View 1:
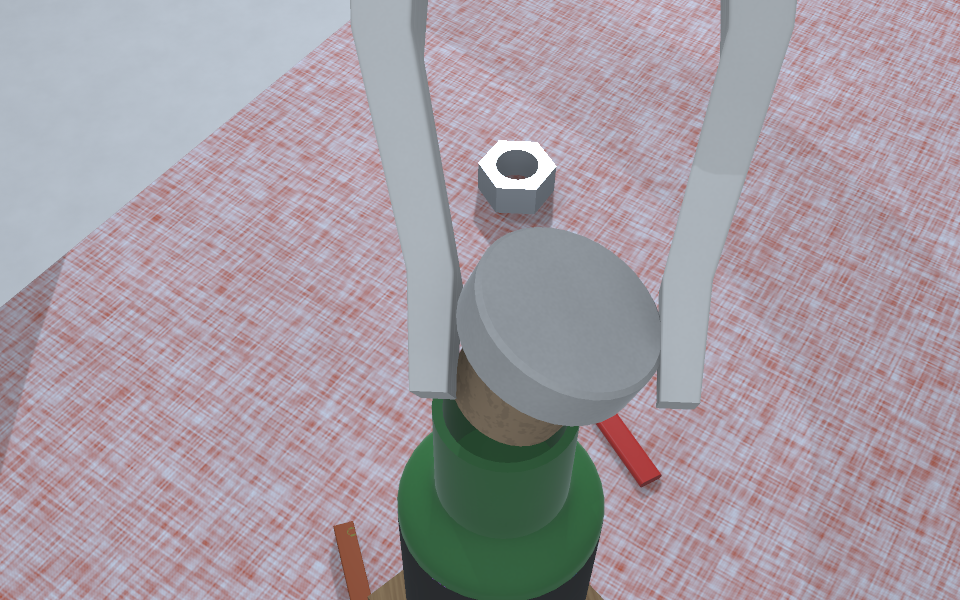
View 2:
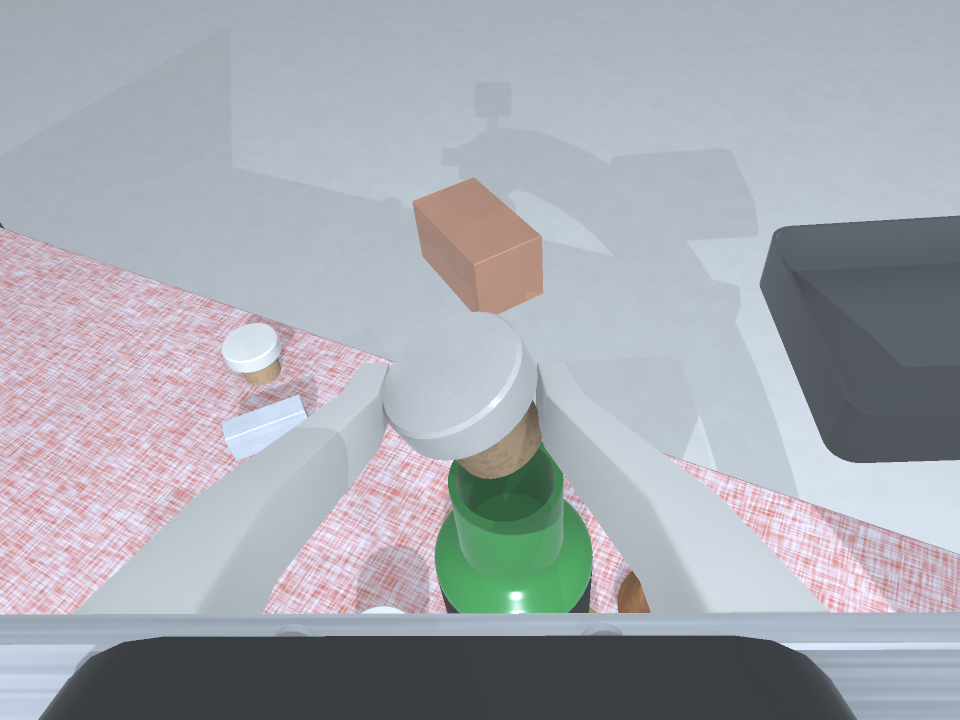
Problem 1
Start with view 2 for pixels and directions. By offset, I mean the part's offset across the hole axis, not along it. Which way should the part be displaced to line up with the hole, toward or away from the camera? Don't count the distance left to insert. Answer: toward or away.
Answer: toward
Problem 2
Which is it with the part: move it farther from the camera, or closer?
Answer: Move it closer to the camera, 4 mm.
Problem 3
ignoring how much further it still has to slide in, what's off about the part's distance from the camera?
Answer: it's too far
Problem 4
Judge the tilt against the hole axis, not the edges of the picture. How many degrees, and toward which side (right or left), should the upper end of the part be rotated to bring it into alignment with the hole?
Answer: 21° to the right
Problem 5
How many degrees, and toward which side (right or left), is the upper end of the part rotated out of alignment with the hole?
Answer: 21° to the left
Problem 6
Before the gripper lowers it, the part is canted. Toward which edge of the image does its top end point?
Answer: Left
